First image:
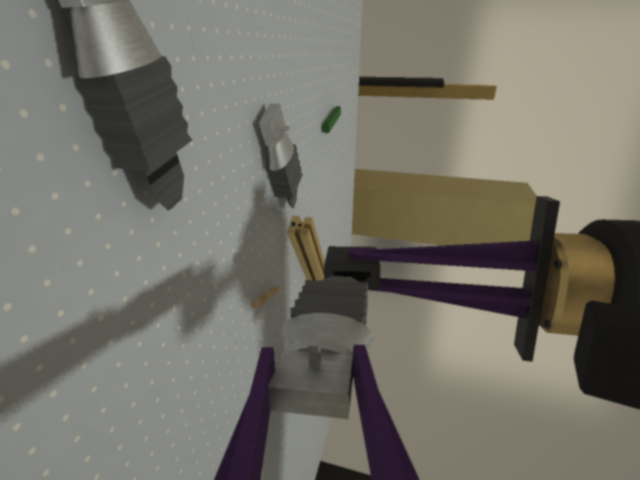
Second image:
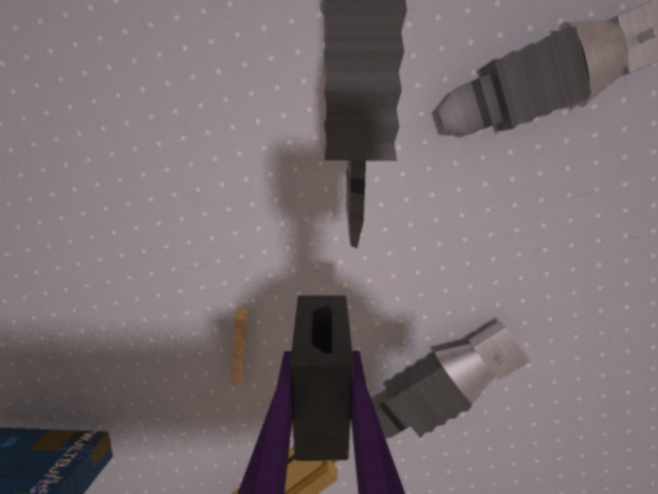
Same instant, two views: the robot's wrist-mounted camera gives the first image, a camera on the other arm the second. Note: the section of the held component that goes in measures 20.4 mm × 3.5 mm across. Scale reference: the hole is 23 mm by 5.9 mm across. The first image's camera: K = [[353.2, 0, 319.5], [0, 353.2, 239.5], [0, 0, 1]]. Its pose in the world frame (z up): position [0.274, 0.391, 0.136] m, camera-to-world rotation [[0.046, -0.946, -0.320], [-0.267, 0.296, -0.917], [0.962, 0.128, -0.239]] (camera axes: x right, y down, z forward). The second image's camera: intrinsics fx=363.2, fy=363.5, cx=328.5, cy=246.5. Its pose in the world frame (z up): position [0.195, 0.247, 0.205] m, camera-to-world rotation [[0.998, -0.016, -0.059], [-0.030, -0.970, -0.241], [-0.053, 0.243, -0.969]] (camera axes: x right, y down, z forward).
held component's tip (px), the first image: (341, 278)
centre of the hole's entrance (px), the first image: (352, 276)
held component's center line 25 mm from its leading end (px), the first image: (335, 298)
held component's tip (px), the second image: (352, 242)
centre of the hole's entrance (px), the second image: (322, 325)
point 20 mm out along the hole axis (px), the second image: (322, 265)
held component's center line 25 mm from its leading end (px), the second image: (355, 150)
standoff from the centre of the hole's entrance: 24.5 mm
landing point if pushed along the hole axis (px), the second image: (349, 314)
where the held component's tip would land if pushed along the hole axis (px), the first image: (342, 262)

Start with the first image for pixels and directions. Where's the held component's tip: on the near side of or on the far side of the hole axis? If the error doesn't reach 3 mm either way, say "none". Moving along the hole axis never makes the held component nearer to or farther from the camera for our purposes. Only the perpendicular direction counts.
near side

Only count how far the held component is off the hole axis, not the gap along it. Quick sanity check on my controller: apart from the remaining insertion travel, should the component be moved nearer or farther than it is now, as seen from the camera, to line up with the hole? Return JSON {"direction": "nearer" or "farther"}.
{"direction": "farther"}

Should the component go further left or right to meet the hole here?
right

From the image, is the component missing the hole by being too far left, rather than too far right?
Yes

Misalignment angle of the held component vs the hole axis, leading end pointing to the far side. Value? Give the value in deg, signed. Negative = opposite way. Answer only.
0

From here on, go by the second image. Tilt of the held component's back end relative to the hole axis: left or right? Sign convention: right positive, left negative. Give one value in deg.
-1
